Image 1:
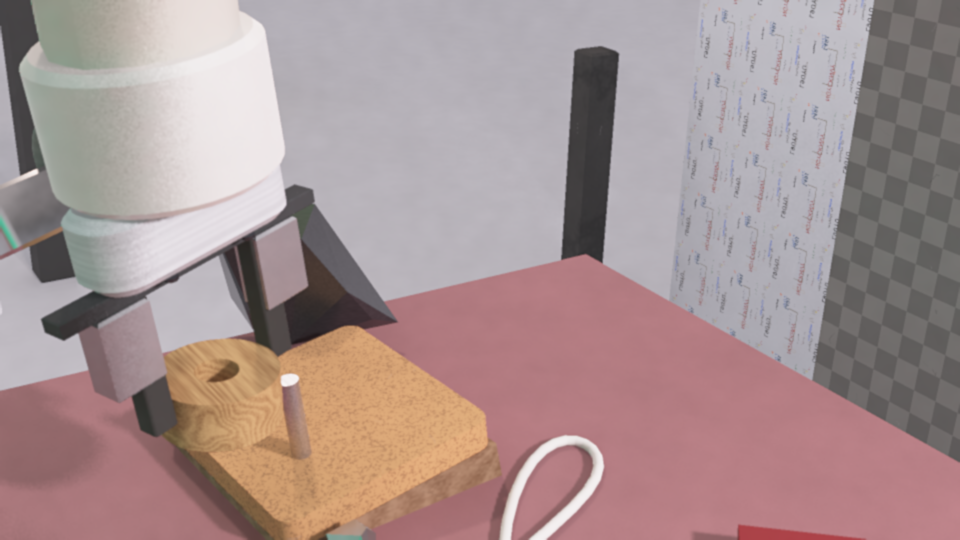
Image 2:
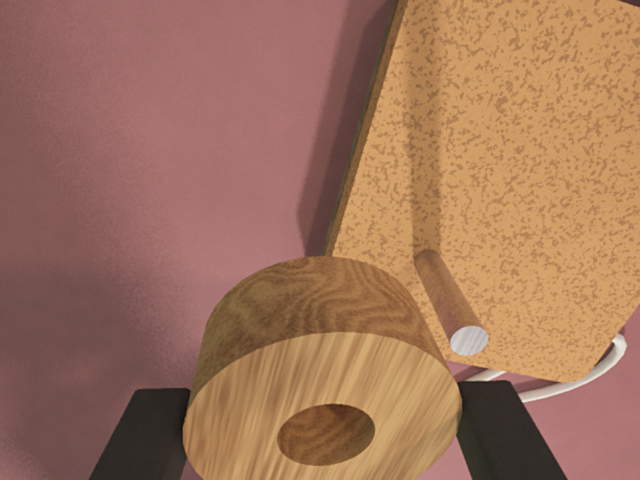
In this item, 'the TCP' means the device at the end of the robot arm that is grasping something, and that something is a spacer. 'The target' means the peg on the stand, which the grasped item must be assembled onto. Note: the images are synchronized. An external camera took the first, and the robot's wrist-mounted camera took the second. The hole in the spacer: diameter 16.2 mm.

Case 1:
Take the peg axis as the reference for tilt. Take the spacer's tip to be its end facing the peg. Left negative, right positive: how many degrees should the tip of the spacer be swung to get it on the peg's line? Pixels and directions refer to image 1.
6°
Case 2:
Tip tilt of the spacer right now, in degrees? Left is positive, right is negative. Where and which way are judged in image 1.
+6°
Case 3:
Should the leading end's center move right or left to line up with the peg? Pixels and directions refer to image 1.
right
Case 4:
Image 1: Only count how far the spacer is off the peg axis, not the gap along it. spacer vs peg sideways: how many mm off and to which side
27.0 mm, left
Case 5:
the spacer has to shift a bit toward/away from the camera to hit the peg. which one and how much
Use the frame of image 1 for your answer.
away, 19.0 mm
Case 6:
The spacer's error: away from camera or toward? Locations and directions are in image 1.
Toward the camera.
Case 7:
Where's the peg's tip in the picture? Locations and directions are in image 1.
[287, 379]
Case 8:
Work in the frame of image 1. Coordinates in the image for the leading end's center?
[220, 416]
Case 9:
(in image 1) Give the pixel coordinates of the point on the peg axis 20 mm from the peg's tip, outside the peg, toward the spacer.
[279, 335]
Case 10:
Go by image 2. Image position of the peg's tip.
[469, 341]
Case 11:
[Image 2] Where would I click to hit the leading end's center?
[315, 348]
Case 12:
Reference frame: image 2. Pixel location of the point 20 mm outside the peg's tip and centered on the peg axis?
[510, 419]
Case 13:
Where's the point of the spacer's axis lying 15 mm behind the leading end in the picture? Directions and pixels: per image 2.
[323, 411]
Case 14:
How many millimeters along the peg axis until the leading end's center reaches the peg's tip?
2.7 mm
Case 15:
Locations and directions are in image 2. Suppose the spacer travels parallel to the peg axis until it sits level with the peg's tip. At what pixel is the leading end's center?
[315, 339]
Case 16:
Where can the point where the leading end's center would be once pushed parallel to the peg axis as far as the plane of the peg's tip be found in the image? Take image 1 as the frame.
[221, 422]
